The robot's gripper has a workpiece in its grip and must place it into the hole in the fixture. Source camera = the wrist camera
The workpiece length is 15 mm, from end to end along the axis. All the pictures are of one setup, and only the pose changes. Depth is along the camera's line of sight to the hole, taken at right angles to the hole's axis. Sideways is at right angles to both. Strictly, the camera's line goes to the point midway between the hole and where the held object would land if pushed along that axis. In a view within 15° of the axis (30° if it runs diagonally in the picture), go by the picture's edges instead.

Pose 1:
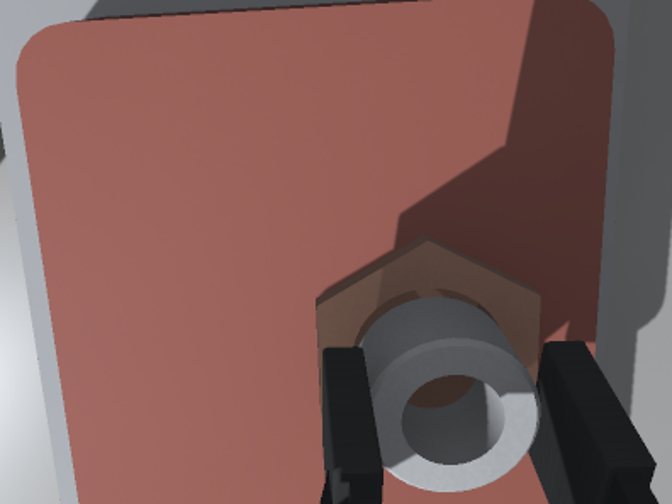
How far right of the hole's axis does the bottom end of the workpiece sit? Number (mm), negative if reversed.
0.0
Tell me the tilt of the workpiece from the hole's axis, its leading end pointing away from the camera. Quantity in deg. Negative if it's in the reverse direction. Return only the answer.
0
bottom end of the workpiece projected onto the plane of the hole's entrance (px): (428, 358)
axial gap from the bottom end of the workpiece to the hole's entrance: 3.2 mm

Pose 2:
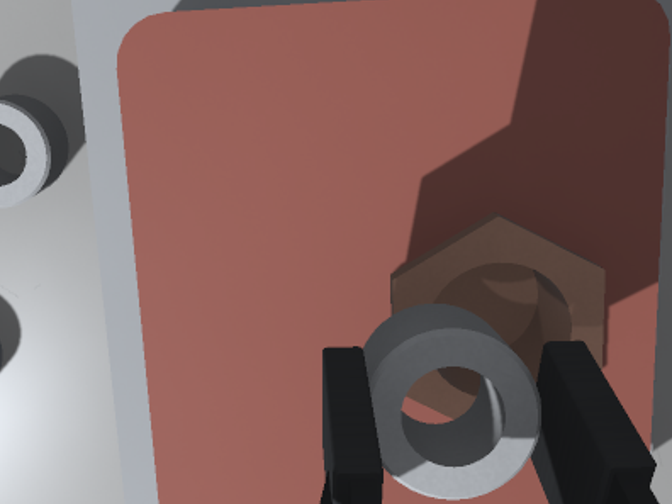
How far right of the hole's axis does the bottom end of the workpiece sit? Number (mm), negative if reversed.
-14.3
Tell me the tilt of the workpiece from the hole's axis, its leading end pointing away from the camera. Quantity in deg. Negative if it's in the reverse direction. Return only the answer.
+7
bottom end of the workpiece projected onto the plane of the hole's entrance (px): (422, 352)
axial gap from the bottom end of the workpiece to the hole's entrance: 10.5 mm

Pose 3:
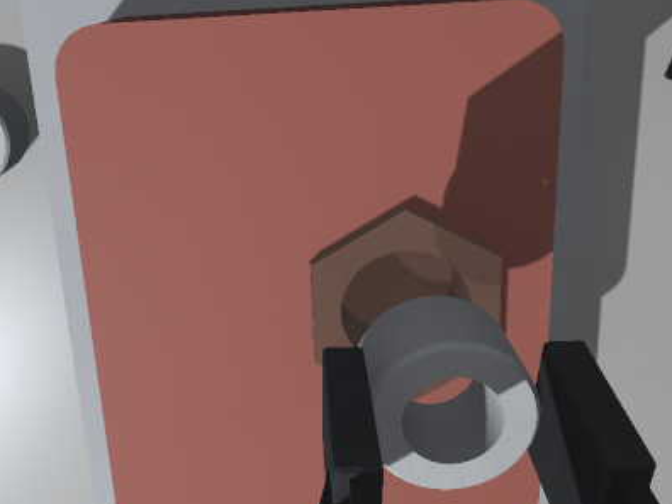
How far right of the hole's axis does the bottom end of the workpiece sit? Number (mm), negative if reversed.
+1.0
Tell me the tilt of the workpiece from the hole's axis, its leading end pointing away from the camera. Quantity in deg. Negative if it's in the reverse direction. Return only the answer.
-2
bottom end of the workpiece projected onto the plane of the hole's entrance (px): (407, 301)
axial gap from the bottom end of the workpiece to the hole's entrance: 24.1 mm

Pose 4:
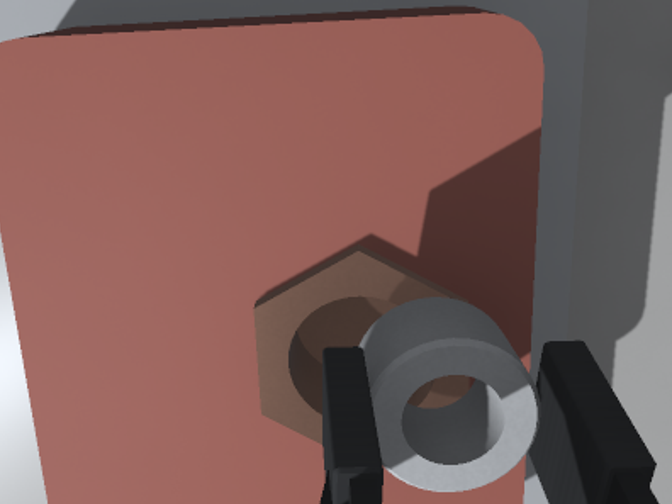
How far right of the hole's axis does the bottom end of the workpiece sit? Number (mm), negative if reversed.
+12.4
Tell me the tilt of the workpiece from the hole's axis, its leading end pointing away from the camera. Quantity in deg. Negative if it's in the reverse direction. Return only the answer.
+1
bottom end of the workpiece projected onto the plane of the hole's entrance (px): (428, 351)
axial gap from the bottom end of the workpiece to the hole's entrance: 5.7 mm

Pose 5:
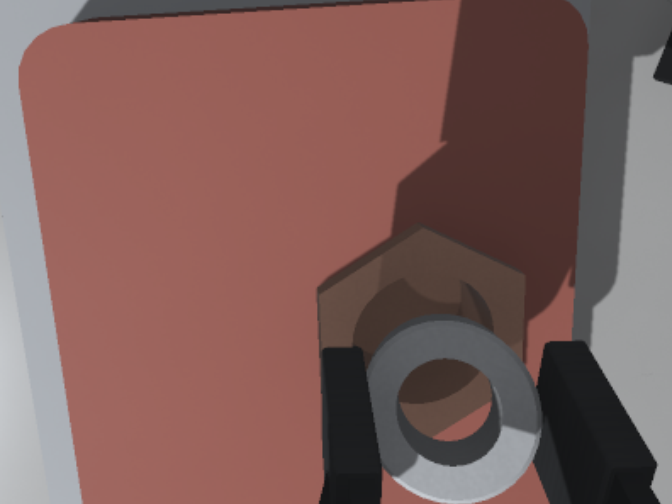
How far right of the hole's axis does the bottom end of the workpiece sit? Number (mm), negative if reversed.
-1.8
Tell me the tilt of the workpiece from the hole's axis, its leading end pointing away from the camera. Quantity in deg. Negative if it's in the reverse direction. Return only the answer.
+28
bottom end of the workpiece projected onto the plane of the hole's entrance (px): (423, 357)
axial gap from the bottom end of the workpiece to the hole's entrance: 11.8 mm

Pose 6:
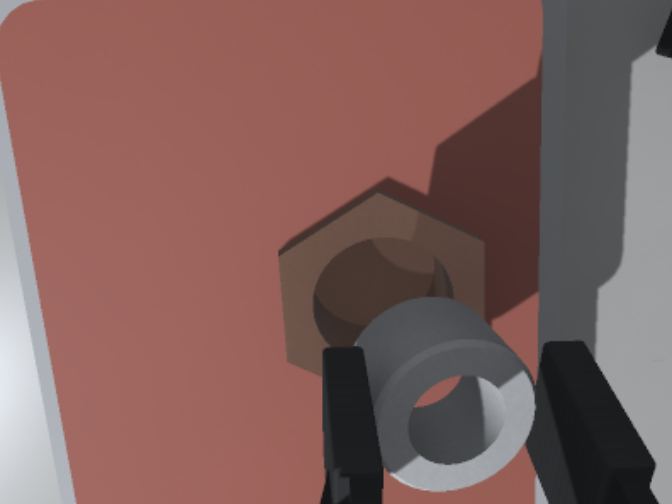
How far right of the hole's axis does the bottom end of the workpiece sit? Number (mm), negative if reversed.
+2.8
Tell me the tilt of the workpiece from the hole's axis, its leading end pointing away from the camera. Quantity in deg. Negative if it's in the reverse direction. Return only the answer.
-5
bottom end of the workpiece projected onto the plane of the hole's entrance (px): (406, 326)
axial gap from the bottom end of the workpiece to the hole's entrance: 15.0 mm

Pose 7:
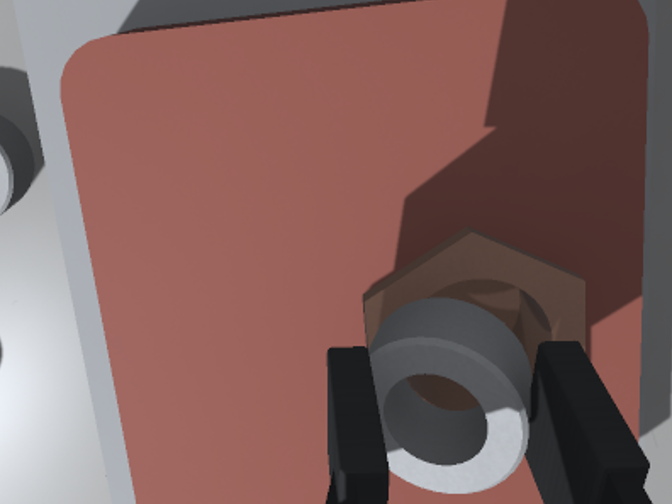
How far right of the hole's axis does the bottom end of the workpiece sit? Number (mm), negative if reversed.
-6.2
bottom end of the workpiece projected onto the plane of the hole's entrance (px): (440, 352)
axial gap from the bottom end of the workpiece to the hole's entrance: 6.0 mm
